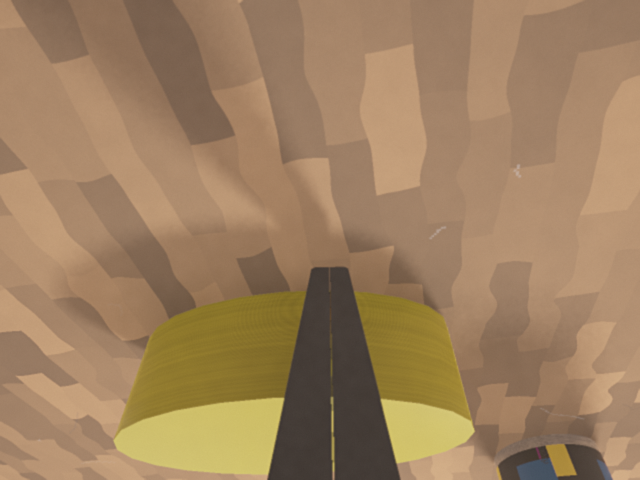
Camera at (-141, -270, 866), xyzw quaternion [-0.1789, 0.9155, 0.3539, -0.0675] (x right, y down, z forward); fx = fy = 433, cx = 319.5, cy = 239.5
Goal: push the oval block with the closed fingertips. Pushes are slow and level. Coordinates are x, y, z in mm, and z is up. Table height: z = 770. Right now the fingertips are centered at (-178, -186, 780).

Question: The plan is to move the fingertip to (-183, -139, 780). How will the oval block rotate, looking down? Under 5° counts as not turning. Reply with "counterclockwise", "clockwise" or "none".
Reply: none
